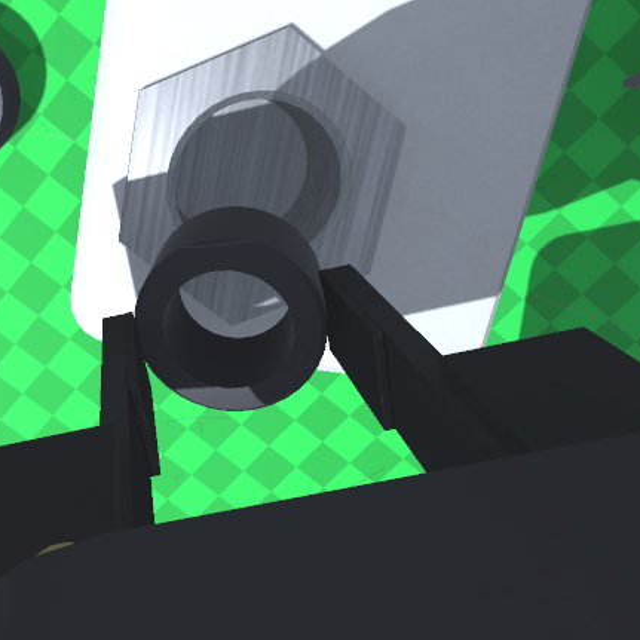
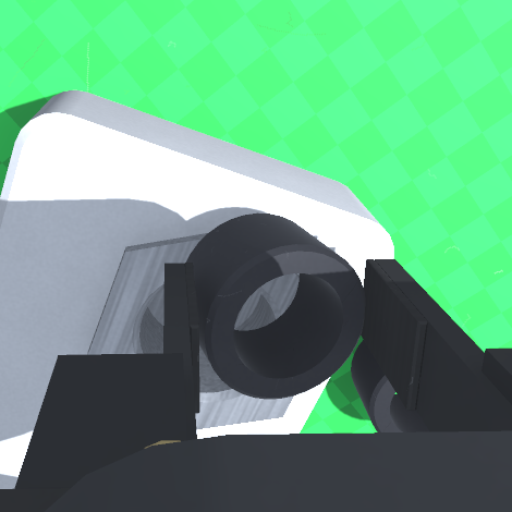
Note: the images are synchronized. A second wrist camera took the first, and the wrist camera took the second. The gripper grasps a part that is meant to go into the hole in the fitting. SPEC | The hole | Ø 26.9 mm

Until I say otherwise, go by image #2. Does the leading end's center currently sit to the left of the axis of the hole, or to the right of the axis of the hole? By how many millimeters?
right, 10 mm
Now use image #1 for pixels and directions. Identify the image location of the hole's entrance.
(258, 185)
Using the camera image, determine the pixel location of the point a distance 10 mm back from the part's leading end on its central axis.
(230, 312)
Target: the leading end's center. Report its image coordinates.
(235, 286)
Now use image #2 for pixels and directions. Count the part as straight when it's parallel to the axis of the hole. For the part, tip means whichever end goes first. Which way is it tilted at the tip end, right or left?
left
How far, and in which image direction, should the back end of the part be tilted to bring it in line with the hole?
14° to the left
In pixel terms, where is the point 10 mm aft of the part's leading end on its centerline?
(273, 309)
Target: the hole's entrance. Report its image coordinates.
(208, 339)
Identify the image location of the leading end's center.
(251, 285)
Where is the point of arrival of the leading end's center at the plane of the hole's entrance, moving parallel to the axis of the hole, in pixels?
(248, 272)
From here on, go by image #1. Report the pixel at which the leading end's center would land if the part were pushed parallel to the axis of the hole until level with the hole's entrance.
(230, 277)
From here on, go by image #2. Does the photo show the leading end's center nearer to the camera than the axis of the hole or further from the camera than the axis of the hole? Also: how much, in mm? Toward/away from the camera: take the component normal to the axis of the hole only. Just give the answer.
nearer, 13 mm
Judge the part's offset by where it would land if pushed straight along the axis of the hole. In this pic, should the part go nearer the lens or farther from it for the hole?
Farther
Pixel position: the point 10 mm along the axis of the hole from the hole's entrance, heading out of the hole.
(212, 369)
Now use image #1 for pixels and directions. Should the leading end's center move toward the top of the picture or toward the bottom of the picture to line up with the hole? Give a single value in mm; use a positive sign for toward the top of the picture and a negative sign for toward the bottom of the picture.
15
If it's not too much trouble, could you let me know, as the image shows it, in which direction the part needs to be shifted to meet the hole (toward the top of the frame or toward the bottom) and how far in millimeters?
Toward the top of the frame, 15 mm
